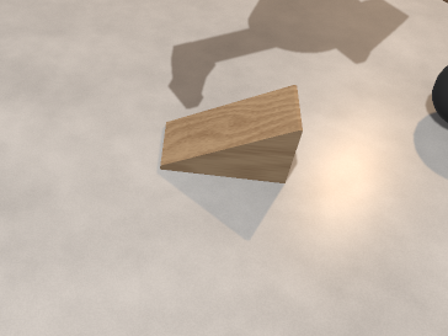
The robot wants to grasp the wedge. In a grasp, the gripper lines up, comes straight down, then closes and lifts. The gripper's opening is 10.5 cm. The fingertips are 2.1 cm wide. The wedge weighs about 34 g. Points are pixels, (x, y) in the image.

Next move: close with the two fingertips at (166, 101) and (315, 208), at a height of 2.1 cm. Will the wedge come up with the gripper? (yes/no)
no
